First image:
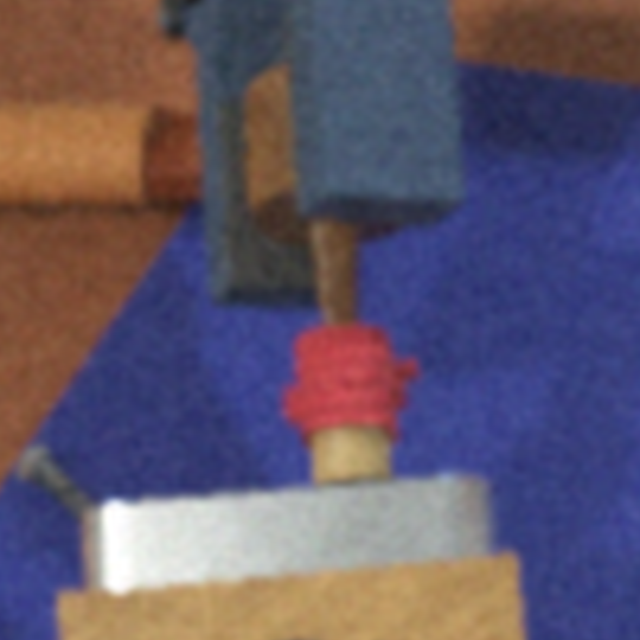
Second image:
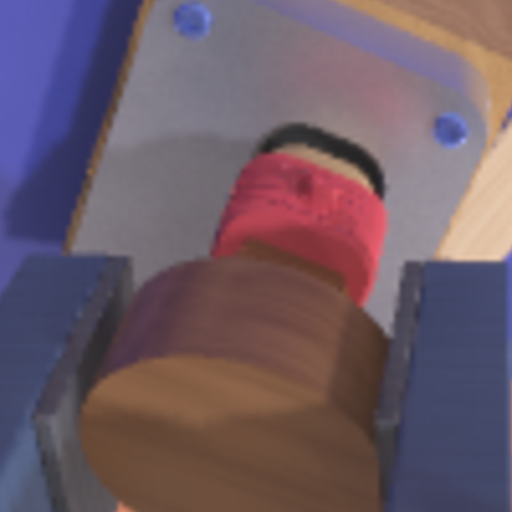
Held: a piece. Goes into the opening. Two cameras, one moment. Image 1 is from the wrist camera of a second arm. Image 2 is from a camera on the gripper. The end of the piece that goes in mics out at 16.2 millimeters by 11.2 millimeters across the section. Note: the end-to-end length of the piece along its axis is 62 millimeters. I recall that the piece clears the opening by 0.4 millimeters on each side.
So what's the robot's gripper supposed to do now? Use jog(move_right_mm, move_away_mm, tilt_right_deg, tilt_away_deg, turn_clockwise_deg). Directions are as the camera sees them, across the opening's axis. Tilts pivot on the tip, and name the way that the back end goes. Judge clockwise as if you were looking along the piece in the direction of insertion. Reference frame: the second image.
jog(-0.2, 0.0, 0, 0, 0)
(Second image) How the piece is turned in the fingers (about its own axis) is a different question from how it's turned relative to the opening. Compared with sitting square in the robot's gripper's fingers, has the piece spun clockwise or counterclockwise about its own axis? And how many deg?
Clockwise, 24.3°
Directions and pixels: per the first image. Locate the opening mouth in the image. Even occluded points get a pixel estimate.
(356, 510)
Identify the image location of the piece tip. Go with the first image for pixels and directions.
(354, 487)
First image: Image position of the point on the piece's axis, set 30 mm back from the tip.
(339, 292)
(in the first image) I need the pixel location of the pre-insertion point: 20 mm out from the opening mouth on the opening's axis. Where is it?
(346, 379)
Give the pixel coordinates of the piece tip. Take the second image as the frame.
(316, 188)
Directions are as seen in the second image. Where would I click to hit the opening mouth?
(318, 176)
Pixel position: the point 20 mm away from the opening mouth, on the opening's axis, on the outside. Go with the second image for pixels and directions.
(297, 247)
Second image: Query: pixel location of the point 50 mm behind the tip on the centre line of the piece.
(254, 397)
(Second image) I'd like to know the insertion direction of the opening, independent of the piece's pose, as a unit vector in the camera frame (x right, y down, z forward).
[0.00, -0.58, 0.82]
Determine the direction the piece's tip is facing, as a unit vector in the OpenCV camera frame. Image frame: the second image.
[0.00, -0.58, 0.82]
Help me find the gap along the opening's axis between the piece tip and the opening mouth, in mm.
3 mm
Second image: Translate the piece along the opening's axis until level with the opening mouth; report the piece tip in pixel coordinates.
(319, 176)
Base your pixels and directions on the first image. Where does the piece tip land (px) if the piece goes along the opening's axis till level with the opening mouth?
(356, 510)
